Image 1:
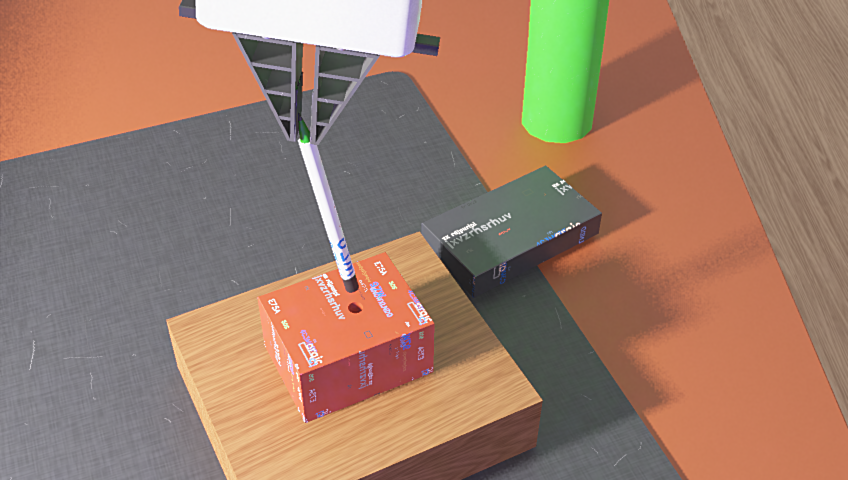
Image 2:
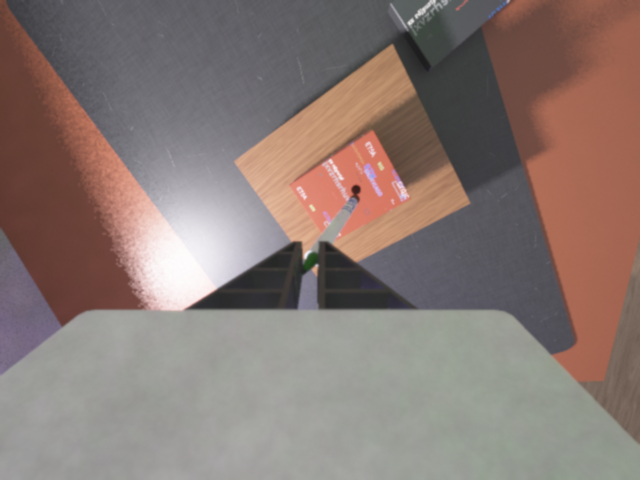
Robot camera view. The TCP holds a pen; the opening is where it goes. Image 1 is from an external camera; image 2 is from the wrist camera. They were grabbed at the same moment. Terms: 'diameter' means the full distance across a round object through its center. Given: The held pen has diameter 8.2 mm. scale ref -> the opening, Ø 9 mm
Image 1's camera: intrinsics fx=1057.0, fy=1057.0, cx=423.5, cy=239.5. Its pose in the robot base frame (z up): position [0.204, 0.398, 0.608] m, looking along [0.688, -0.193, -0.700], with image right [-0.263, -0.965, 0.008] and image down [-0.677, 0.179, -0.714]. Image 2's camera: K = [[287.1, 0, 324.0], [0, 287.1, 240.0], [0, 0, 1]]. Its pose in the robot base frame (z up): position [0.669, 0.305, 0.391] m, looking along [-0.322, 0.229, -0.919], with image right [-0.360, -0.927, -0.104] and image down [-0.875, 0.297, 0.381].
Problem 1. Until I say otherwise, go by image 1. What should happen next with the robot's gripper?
Swing the pen's back end 10° right, pivoting on its leading end. Move the pen 1 mm right and 3 mm to the far side. Then push it straight in.
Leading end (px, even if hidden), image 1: [352, 288]
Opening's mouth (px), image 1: [355, 307]
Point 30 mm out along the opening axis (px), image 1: [353, 272]
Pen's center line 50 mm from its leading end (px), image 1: [333, 226]
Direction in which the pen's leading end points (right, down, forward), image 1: [0.16, 0.71, 0.69]
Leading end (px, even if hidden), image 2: [355, 198]
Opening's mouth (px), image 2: [356, 189]
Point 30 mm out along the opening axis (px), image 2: [355, 198]
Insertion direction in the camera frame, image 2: [0.10, -0.38, 0.92]
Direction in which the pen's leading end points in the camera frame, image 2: [0.27, -0.38, 0.88]
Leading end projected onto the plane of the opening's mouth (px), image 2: [355, 193]
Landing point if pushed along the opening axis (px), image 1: [353, 311]

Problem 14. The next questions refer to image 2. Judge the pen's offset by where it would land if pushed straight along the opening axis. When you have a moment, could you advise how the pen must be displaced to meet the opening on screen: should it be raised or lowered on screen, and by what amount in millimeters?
Raised, 3 mm

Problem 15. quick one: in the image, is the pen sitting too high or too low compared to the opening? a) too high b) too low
b

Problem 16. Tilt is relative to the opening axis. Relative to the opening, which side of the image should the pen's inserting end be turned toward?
Left

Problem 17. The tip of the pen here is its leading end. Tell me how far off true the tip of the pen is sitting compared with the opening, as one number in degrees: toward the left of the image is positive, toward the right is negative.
-10°
